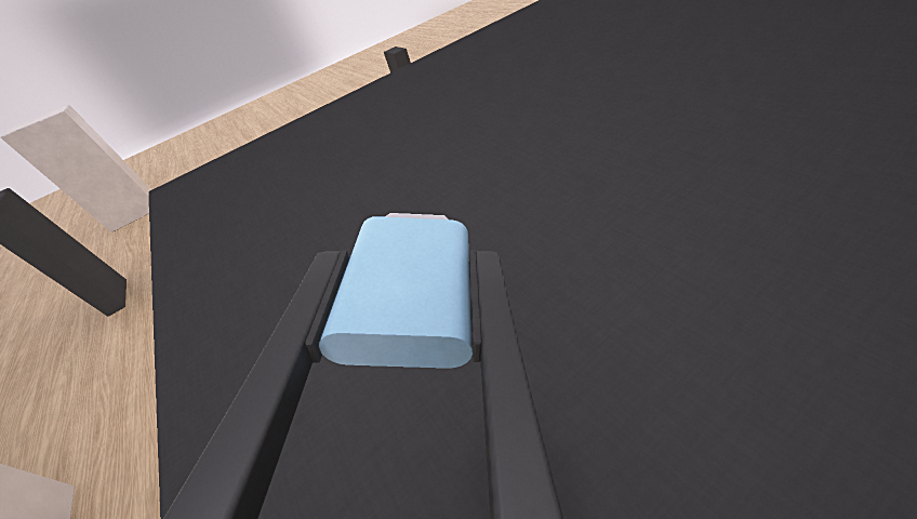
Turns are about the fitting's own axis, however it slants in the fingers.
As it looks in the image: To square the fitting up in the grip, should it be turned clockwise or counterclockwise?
counterclockwise
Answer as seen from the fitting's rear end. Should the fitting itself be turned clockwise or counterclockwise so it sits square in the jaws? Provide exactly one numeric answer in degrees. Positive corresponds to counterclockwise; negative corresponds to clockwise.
3.0
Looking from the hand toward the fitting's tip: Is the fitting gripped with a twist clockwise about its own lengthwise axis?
yes
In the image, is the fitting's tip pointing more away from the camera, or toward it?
away
